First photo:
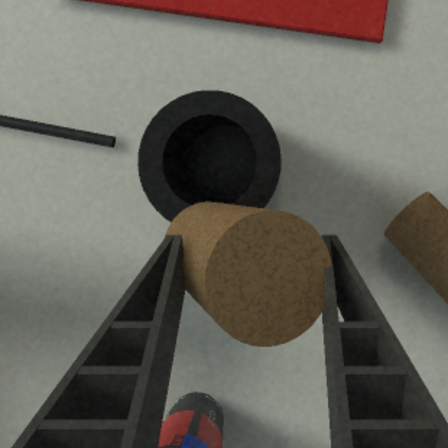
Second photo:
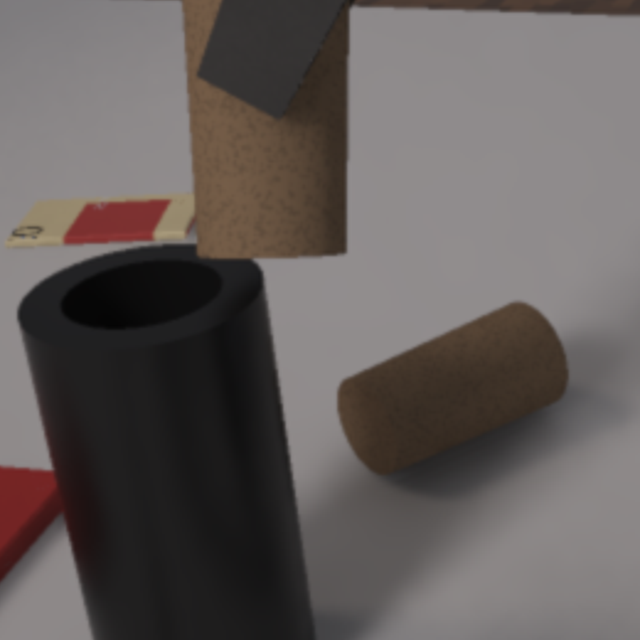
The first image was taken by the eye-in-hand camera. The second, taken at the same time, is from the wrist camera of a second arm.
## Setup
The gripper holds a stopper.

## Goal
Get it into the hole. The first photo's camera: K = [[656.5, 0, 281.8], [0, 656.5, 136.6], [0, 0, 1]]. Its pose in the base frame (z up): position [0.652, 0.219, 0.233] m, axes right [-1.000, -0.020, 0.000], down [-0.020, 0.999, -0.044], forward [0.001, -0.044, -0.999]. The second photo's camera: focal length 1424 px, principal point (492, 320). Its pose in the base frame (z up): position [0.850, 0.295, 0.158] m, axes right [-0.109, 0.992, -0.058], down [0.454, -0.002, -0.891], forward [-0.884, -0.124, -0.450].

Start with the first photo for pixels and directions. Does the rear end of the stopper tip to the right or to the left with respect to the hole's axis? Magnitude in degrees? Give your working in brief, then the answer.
Tip at (207, 246)
30 mm back along its center line: (246, 266)
If it were straight, that would be at (189, 265)
The difference has a component of 55.9 px to the right
At about 5.18 px/mm, that's 55.9 / 5.18 = 10.8 mm
Its rear end leans asin(10.8 / 30) = 21° that way, so its tip points to the left
=> 21° right
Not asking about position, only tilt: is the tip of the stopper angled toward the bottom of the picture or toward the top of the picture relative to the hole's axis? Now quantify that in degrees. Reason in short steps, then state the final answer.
Tip at (207, 246)
30 mm back along its center line: (246, 266)
If it were straight, that would be at (189, 265)
The difference has a component of 2.1 px toward the bottom of the picture
At about 5.22 px/mm, that's 2.1 / 5.22 = 0.4 mm
Its rear end leans asin(0.4 / 30) = 1° that way, so its tip points toward the top of the picture
=> 1° up
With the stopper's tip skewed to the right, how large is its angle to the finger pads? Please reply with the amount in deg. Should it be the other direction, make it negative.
-21
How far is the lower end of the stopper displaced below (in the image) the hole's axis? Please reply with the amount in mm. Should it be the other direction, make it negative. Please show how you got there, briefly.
Tip at (207, 246), hole at (209, 161)
Gap along the axis ≈ 5.7 mm
Pushed straight in, it lands at (210, 243)
Its miss has a component of 82.0 px toward the bottom of the picture
Scale that way ≈ 4.07 px/mm
Offset = 82.0 / 4.07 = 20.1 mm
=> 20.1
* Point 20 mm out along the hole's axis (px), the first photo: (199, 160)
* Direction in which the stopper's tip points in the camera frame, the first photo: [-0.36, 0.03, 0.93]
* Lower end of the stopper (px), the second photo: (272, 254)
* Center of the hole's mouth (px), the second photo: (142, 292)
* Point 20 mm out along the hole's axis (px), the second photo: (118, 164)
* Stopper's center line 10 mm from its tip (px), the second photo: (270, 184)
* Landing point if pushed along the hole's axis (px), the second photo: (277, 290)
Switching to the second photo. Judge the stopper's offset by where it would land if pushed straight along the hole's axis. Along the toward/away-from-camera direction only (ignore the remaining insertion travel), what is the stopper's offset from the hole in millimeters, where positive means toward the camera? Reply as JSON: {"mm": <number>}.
{"mm": 6.3}
